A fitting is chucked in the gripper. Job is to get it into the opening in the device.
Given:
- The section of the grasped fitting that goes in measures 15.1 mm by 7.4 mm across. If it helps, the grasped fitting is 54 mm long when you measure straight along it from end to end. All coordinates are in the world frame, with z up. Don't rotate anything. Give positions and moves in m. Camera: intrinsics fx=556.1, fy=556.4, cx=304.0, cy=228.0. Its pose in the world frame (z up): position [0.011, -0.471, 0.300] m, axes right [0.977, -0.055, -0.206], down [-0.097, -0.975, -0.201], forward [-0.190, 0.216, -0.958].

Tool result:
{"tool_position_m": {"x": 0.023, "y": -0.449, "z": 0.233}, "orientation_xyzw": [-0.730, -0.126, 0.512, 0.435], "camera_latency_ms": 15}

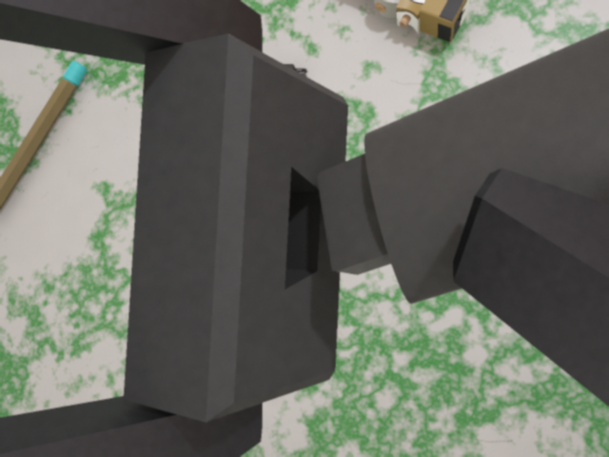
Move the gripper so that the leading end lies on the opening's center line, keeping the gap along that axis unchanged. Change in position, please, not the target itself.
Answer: {"x": -0.001, "y": 0.000, "z": 0.002}
